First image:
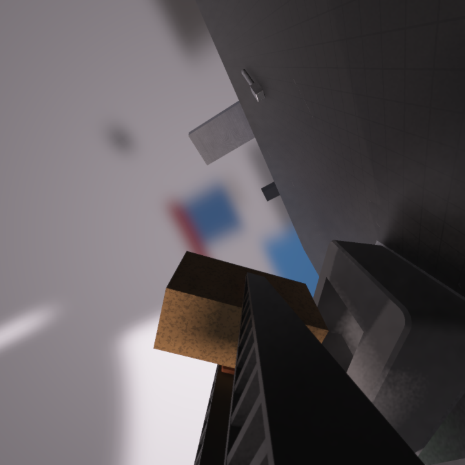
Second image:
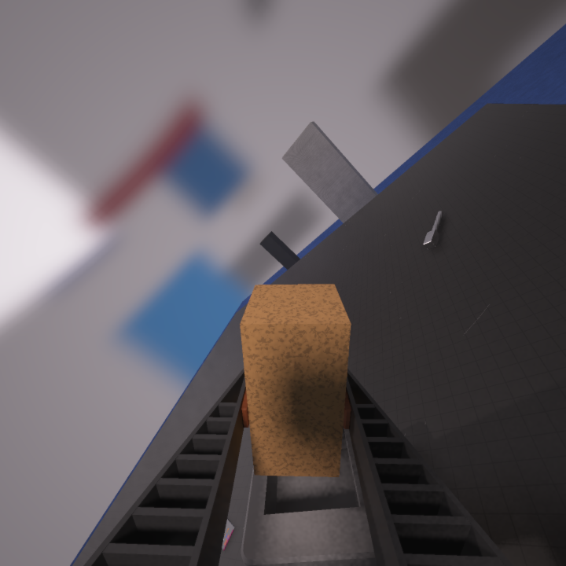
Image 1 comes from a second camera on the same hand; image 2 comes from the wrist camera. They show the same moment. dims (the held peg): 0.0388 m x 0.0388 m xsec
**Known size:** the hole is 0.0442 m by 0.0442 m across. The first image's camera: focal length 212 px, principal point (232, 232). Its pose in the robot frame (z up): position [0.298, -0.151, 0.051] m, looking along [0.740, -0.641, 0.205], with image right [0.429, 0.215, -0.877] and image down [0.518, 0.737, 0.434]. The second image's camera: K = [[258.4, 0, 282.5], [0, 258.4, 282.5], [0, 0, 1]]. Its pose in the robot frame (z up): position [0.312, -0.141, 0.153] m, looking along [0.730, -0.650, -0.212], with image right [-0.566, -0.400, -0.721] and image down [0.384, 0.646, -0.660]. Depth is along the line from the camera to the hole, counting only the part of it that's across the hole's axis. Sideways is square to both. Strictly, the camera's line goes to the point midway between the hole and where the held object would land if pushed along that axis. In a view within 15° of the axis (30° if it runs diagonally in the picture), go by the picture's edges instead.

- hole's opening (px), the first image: (330, 331)
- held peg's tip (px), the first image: (301, 329)
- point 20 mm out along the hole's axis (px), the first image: (295, 327)
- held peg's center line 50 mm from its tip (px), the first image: (220, 307)
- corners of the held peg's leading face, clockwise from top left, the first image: (305, 283), (328, 330), (297, 383), (283, 328)
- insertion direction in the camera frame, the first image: [0.99, 0.11, -0.01]
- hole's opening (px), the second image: (308, 462)
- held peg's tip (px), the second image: (296, 437)
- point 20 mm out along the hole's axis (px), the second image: (302, 434)
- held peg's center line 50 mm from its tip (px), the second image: (295, 358)
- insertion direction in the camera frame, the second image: [0.20, 0.92, 0.33]
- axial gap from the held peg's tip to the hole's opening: 14.6 mm
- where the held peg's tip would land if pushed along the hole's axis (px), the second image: (300, 457)
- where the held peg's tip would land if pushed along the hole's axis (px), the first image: (326, 332)
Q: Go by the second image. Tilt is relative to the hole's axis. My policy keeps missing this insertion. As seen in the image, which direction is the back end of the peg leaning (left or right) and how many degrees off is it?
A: Right, 10 degrees
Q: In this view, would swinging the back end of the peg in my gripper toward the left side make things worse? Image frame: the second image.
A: No
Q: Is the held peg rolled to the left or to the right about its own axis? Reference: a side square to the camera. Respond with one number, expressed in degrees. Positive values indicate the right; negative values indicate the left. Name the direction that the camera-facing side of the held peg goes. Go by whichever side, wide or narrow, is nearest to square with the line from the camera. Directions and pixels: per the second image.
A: 0
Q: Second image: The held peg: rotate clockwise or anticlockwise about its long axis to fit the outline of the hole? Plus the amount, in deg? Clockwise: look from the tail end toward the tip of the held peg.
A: 0 degrees
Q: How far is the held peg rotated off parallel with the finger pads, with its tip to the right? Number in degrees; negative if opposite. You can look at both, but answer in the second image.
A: 0
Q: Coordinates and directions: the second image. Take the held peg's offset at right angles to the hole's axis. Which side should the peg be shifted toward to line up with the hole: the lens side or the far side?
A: the lens side
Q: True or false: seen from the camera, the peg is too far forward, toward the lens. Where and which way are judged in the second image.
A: False
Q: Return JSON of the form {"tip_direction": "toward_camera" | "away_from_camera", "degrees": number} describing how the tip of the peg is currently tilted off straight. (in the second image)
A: {"tip_direction": "away_from_camera", "degrees": 3}
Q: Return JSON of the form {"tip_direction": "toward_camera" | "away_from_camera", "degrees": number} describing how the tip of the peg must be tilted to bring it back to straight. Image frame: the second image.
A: {"tip_direction": "toward_camera", "degrees": 3}
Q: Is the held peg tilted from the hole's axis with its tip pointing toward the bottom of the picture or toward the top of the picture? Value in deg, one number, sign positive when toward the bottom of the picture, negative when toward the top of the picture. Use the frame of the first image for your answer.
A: +7
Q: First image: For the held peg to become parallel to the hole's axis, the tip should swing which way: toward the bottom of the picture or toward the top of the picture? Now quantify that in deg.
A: up, 7 degrees
